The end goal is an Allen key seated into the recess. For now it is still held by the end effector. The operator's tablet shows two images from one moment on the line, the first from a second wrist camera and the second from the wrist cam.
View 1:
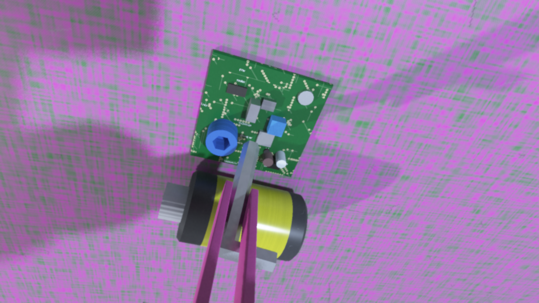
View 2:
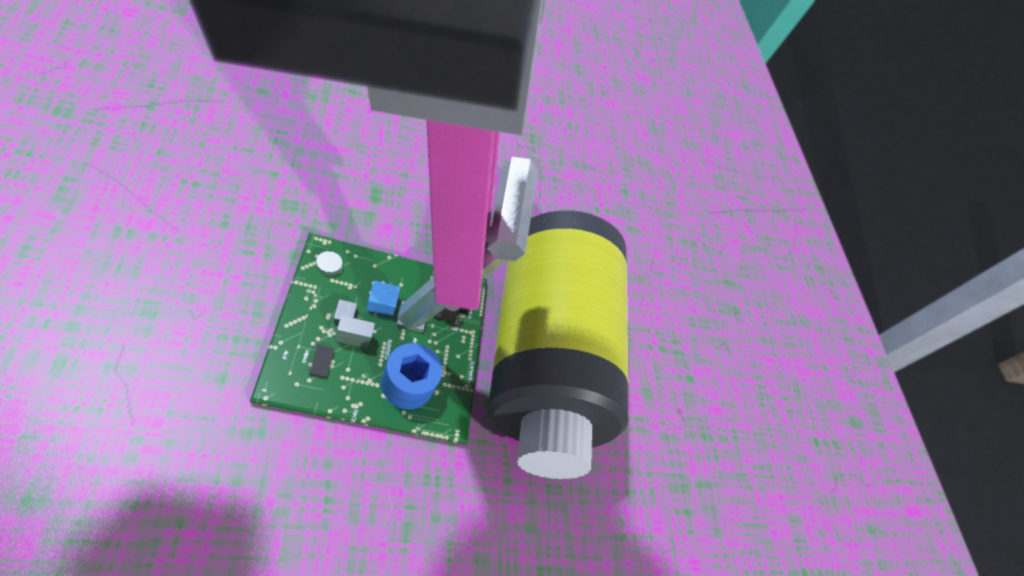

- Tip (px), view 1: (251, 145)
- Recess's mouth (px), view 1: (221, 143)
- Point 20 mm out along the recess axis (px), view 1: (218, 167)
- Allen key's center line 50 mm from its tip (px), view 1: (229, 233)
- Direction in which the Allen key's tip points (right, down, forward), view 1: [0.14, -0.72, 0.68]
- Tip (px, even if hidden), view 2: (409, 316)
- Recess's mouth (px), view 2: (415, 368)
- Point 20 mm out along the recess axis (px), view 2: (430, 334)
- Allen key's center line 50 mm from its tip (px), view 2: (494, 247)
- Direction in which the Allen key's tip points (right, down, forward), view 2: [-0.52, 0.36, 0.77]
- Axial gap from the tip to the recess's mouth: 2.7 mm
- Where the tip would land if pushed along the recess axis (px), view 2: (408, 321)
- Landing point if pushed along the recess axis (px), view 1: (251, 142)
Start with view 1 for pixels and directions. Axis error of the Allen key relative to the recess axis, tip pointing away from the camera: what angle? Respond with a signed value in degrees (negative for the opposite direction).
-12.1
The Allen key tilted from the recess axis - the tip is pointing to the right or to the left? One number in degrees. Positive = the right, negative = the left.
9.7
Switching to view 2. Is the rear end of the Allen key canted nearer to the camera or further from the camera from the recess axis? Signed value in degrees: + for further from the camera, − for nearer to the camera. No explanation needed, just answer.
-4.7
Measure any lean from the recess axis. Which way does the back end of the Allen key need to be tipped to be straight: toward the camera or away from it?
The back end needs to be tipped away from the camera.
